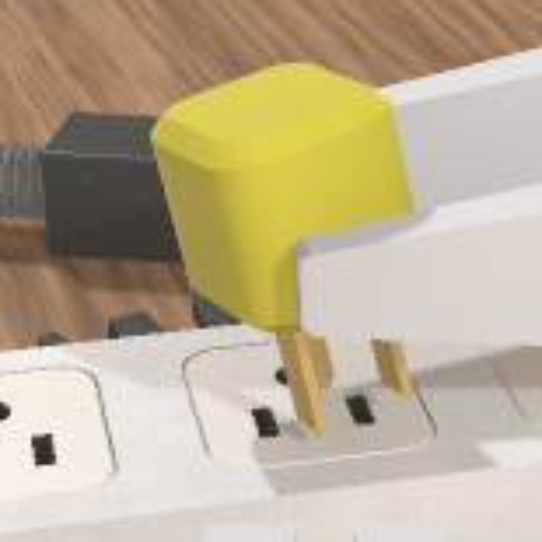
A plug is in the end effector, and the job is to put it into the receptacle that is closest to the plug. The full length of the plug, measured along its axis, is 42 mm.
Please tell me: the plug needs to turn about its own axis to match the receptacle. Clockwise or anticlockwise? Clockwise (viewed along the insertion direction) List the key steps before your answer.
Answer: Across its leading end, its midline runs from [291, 416] to [383, 375]
Matched to the receptacle, that would run from [286, 411] to [389, 380]
So it's rolled about 16° anticlockwise
Answer: Clockwise
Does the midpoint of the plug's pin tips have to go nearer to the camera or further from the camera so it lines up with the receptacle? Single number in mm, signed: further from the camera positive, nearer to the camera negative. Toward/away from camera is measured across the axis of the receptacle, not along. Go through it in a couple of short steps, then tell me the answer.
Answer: Leading end at [337, 395], receptacle at [305, 396]
Gap along the axis ≈ 2.0 mm
Pushed straight in, it lands at [338, 409]
Its miss has a component of 12.8 px nearer to the camera
Scale that way ≈ 3.84 px/mm
Offset = 12.8 / 3.84 = 3.3 mm
Answer: 3.3
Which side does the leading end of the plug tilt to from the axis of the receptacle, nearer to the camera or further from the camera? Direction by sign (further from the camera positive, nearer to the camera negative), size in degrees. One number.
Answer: -4
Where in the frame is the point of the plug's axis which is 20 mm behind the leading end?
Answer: [303, 259]
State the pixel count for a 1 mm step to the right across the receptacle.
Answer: 7.5
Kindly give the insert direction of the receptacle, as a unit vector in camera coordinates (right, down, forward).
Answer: [0.02, 0.91, 0.42]
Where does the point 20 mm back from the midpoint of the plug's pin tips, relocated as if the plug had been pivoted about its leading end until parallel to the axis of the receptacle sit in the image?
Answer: [335, 260]
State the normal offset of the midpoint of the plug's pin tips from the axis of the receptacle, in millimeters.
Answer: 5.5
